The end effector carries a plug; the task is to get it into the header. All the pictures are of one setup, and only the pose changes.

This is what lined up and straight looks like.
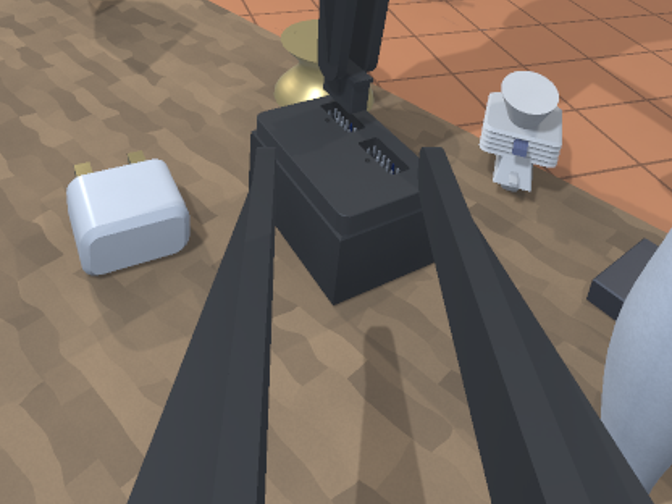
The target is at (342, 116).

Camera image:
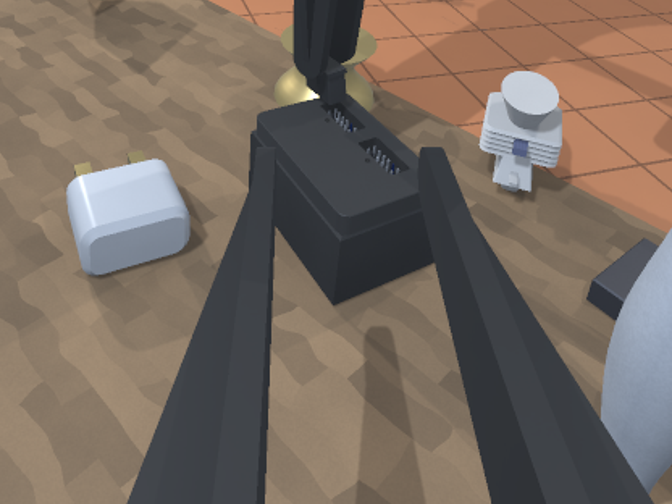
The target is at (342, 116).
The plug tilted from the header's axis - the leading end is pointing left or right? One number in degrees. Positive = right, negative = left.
9

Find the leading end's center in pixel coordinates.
(326, 92)

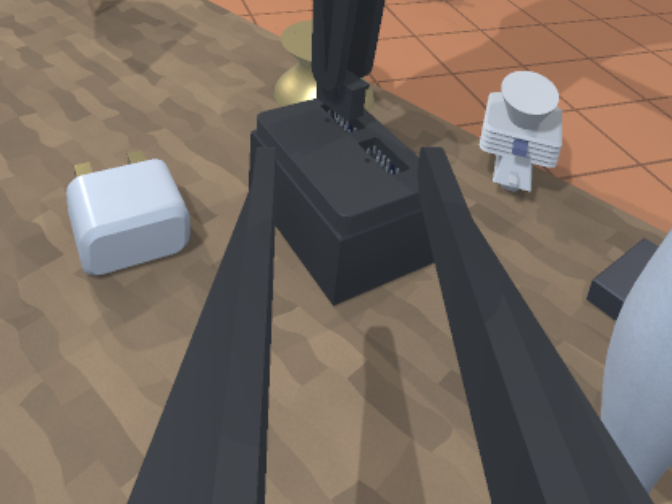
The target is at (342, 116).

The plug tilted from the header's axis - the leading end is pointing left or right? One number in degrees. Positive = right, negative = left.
0

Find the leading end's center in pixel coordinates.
(338, 106)

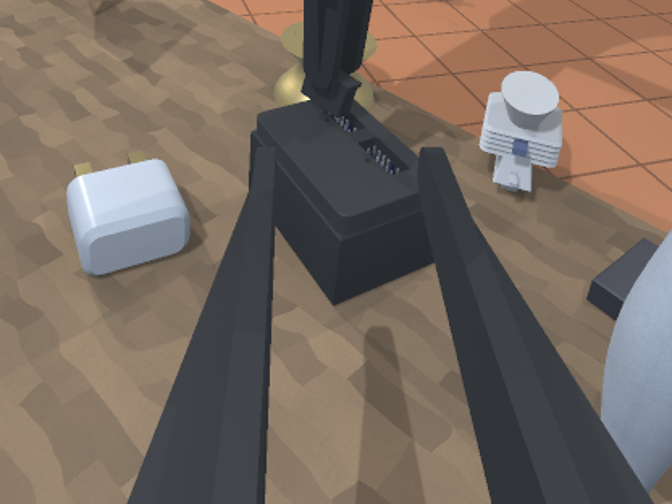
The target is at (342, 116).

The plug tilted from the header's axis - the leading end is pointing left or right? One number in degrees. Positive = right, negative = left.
-10

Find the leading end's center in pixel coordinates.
(324, 102)

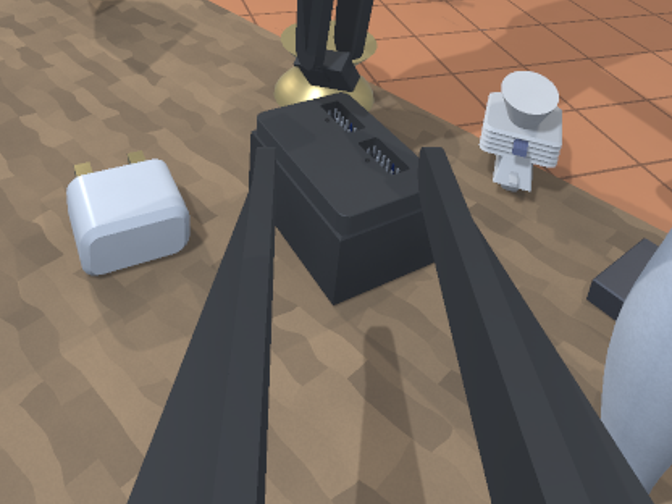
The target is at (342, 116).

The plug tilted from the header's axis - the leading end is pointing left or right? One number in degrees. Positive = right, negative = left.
25

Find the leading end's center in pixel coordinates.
(335, 80)

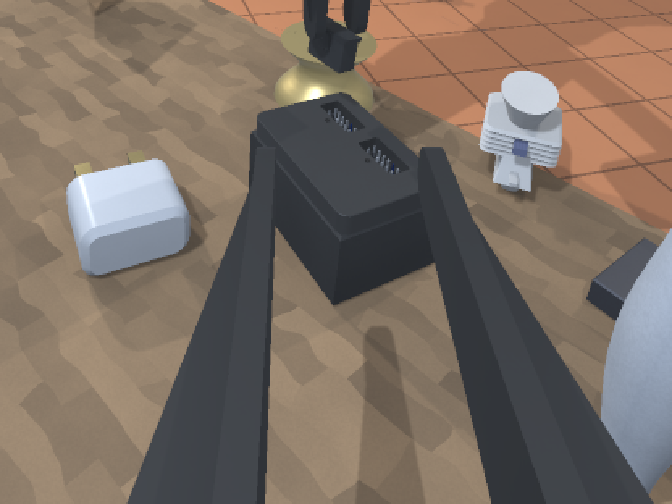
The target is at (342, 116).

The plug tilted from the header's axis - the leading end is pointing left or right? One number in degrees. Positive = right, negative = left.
-3

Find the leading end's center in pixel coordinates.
(329, 60)

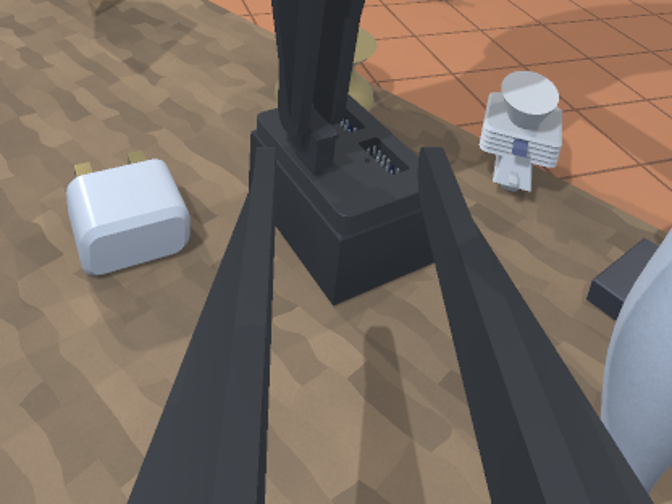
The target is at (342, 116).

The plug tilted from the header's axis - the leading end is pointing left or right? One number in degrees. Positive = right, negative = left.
0

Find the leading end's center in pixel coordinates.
(309, 153)
